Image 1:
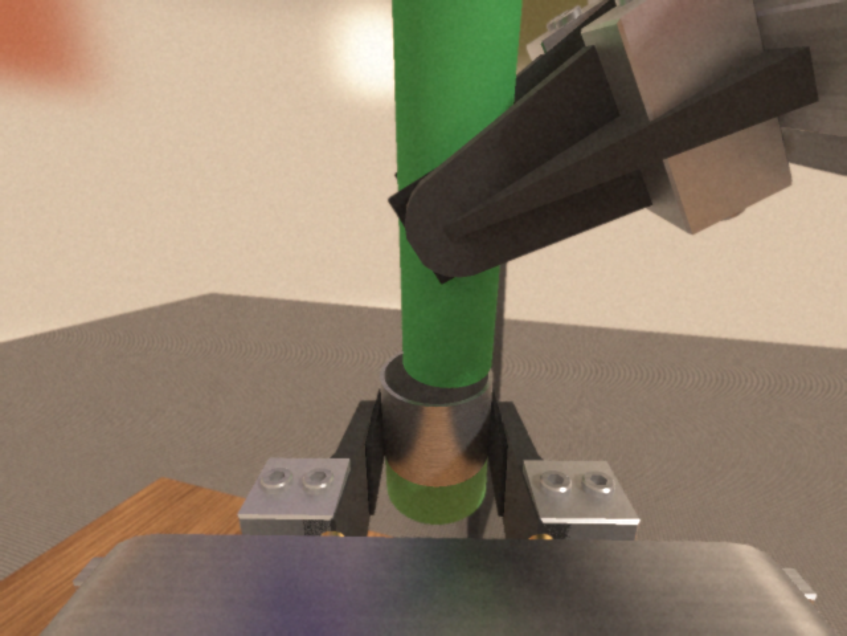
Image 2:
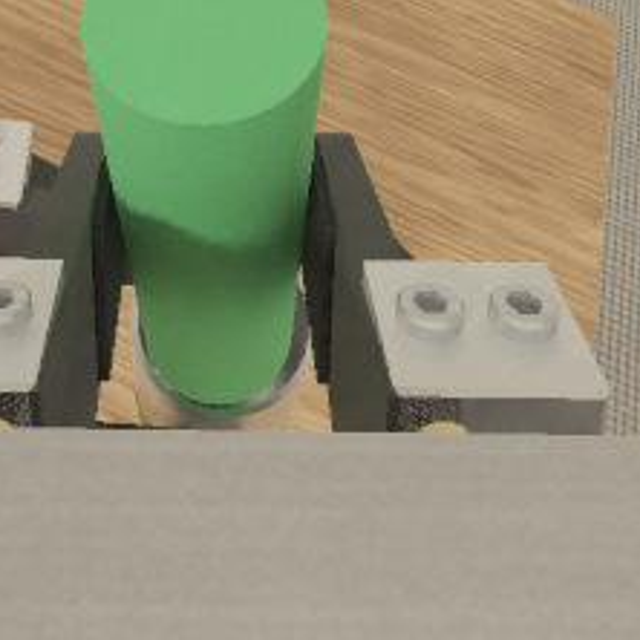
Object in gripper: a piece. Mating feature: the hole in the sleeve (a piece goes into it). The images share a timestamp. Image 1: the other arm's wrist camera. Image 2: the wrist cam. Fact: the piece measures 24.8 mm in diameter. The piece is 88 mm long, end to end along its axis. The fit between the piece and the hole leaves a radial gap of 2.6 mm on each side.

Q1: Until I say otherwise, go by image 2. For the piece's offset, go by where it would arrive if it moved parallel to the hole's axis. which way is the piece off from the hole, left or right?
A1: left

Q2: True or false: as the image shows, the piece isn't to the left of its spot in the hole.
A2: False

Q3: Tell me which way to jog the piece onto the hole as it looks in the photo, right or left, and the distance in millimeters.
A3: Right, 0.8 millimeters

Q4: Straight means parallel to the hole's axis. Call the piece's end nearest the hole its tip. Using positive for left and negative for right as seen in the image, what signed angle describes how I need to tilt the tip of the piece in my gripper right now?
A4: 3°

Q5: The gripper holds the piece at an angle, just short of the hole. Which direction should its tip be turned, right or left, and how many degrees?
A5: Left, 3 degrees

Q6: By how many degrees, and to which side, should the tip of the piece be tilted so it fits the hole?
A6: 3° to the left

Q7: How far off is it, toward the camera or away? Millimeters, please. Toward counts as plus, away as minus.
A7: +3.1 mm
